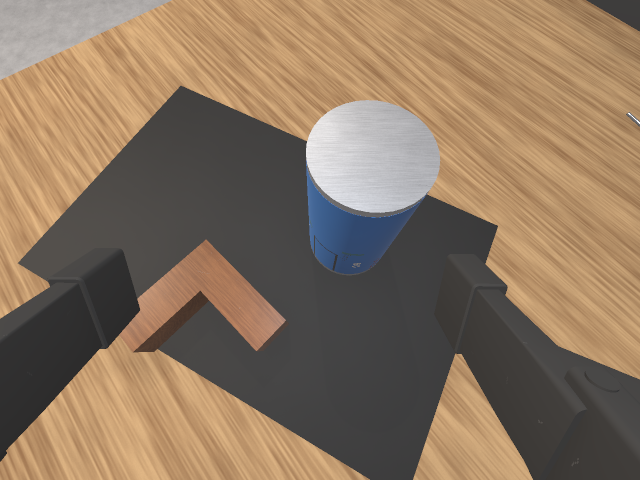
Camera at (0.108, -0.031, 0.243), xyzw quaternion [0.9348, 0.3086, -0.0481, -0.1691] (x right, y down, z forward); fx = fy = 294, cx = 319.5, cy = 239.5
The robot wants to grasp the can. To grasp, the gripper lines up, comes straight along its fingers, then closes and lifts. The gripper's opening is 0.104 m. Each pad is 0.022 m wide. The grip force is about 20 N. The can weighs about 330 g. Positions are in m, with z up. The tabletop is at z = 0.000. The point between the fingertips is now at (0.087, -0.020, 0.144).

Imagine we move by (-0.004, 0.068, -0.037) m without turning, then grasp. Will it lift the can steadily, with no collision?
Yes
